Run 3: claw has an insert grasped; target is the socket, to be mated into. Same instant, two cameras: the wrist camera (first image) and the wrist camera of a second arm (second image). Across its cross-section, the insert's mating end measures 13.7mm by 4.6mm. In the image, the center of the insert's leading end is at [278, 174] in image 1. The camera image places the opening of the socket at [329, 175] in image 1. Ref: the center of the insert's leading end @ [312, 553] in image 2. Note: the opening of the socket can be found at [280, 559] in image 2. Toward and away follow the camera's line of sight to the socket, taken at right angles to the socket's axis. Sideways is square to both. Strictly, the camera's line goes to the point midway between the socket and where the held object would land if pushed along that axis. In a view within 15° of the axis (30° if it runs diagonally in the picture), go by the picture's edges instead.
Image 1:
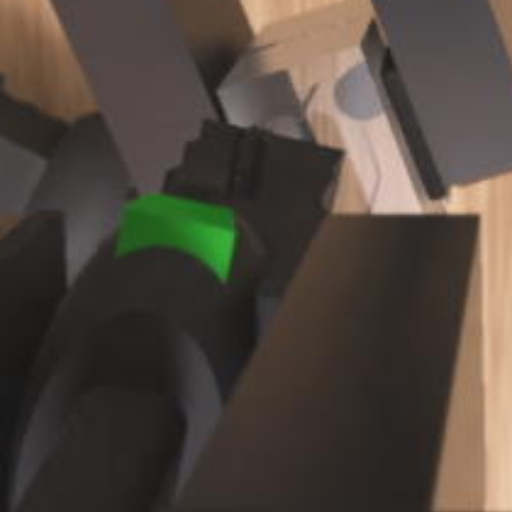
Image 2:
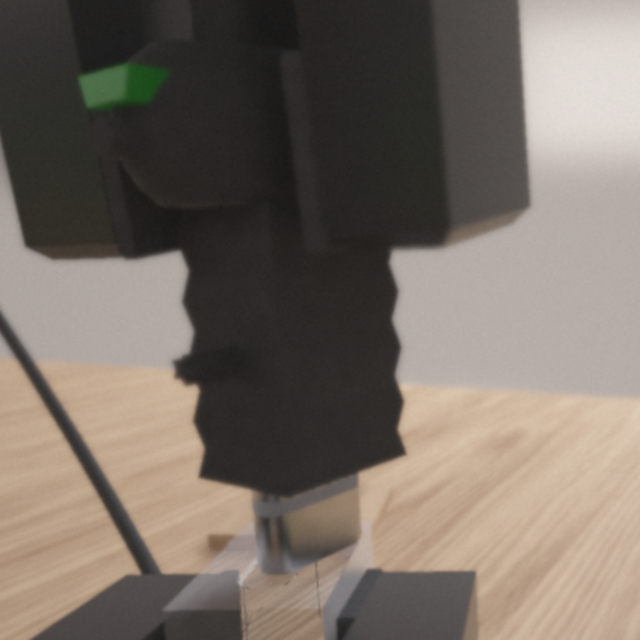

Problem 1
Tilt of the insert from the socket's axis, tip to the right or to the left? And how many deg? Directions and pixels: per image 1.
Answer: 0 degrees

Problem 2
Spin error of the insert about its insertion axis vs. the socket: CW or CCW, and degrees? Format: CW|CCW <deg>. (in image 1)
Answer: CW 32

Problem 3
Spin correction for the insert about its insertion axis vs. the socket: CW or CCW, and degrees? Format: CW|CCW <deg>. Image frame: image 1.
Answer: CCW 32

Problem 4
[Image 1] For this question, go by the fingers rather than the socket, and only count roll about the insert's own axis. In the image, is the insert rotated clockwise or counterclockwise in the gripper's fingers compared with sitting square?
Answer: clockwise

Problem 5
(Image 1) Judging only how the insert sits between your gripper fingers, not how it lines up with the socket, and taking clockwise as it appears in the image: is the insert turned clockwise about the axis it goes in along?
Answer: Yes

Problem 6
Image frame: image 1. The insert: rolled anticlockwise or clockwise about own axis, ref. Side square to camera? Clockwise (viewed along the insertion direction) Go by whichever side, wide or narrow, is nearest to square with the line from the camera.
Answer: anticlockwise
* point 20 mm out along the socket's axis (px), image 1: [292, 268]
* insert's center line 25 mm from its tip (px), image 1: [218, 296]
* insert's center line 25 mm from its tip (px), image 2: [296, 326]
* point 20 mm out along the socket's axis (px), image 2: [267, 386]
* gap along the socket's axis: 1.7 mm
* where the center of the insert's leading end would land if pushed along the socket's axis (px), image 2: [313, 567]
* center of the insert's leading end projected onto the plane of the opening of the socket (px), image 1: [282, 167]

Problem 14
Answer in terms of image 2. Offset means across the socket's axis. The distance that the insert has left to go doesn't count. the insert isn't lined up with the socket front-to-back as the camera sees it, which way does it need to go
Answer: back, away from the camera

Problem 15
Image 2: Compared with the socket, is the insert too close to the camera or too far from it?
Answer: Too close
